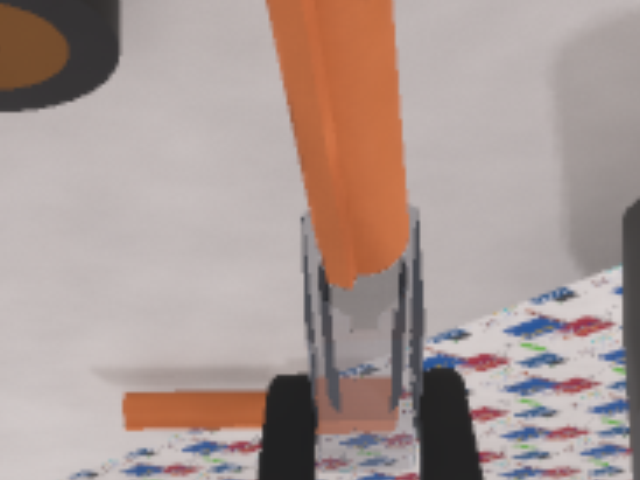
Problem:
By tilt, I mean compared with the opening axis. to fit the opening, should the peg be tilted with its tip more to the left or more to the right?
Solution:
left

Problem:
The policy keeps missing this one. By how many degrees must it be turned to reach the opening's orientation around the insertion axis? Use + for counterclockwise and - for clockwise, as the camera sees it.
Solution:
24°

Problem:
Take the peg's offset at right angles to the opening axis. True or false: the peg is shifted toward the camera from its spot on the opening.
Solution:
True

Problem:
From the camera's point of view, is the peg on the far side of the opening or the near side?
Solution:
The near side

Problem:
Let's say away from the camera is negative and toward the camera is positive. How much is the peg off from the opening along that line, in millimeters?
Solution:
+2.1 mm
